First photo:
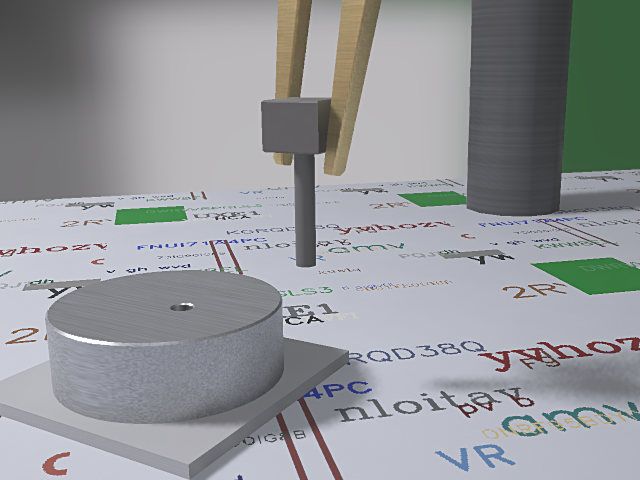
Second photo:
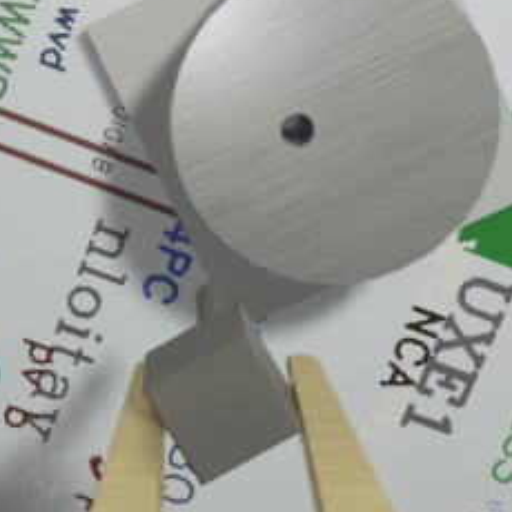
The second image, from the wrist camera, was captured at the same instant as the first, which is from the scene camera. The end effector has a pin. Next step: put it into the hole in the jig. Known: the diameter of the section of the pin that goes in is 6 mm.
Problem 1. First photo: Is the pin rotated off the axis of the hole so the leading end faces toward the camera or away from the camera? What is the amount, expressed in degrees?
0 degrees
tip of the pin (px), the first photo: (306, 264)
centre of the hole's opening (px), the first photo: (182, 307)
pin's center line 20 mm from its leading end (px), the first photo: (304, 197)
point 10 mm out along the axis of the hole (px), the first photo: (180, 274)
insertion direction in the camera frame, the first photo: [0.01, 0.97, 0.24]
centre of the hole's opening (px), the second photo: (297, 130)
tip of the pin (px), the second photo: (210, 297)
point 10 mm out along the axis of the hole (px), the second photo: (304, 139)
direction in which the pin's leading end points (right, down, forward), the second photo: [-0.01, -0.12, 0.99]
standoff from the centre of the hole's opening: 11.7 mm
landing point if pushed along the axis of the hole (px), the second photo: (207, 278)
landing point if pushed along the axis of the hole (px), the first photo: (306, 302)
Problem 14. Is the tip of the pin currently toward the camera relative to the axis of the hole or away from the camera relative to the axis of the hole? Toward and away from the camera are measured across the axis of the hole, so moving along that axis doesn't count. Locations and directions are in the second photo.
away
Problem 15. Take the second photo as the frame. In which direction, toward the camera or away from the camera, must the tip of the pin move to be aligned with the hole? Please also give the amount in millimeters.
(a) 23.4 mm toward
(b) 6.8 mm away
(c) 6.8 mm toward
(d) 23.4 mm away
a
